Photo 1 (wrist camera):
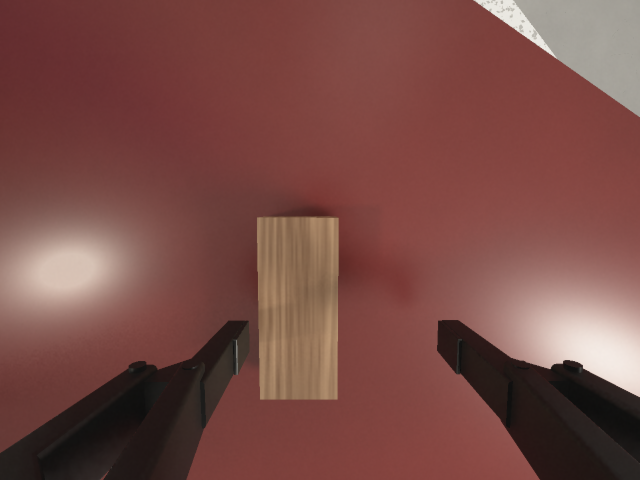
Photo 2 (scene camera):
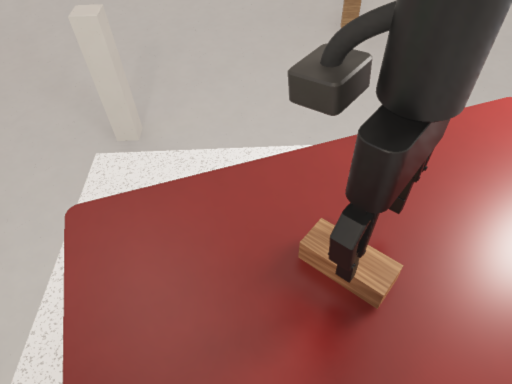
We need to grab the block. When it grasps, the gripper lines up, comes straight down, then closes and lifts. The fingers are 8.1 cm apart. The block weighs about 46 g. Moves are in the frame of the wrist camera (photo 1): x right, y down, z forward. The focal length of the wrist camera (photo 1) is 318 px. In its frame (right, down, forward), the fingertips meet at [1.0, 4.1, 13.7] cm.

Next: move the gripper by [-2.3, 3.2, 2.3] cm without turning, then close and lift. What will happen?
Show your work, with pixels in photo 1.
Open fingertips: [213, 385] and [374, 385]
Their height above the table: 1.3 cm
Way in: clear.
The fingers overlap it by 1.2 cm from their tips.
Width at the pads: 3.5 cm
Once gripped, the pads press on it head-on.
Weight: about 46 g
Center of mass: [299, 302], 4.1 cm horizontally from the middle of where it's gripped
The pads can hold that.
Answer: It's held firmly, and lifts cleanly.

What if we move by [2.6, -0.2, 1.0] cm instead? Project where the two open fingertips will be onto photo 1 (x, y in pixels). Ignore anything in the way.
[309, 325] and [484, 325]

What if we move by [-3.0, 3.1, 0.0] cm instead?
[180, 408] and [367, 408]
